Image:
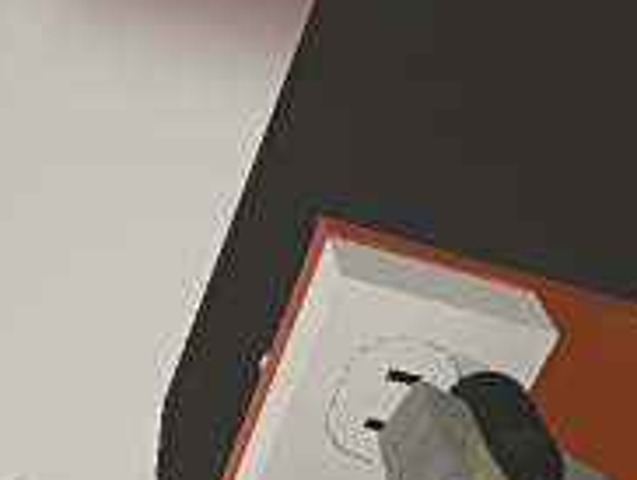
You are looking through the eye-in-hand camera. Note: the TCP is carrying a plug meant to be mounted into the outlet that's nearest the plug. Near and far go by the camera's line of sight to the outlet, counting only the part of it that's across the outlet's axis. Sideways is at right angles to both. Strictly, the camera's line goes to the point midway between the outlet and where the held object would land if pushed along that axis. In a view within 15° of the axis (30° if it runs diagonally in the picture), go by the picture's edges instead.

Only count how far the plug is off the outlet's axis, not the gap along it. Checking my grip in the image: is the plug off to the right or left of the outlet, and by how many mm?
Right, 13.4 mm
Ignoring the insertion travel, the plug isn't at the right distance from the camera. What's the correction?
Move it farther from the camera.
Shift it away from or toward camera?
Away
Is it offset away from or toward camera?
Toward
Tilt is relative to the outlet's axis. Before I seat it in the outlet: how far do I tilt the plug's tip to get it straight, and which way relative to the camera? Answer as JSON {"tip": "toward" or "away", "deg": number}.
{"tip": "toward", "deg": 8.4}
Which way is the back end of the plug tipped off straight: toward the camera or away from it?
The back end is tipped toward the camera.
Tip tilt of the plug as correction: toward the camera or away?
As correction, the tip should be tilted 8.4° toward the camera.
